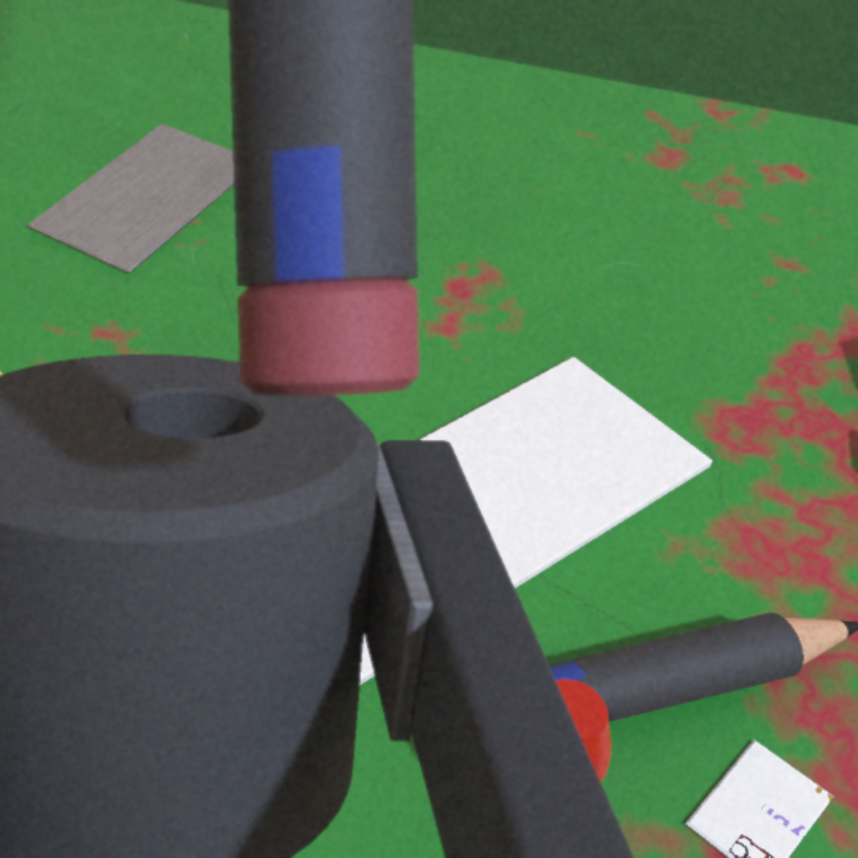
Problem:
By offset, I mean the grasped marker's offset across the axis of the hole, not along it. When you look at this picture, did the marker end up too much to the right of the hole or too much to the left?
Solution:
right
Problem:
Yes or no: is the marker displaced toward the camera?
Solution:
Yes
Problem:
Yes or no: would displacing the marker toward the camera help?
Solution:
No
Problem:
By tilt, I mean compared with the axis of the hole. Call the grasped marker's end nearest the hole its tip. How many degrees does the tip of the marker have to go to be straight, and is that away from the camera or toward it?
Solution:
16°, away from the camera
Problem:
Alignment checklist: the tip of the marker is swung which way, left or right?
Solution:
right
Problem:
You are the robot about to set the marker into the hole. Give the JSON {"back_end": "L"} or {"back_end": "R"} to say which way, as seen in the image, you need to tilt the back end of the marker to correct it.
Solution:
{"back_end": "R"}
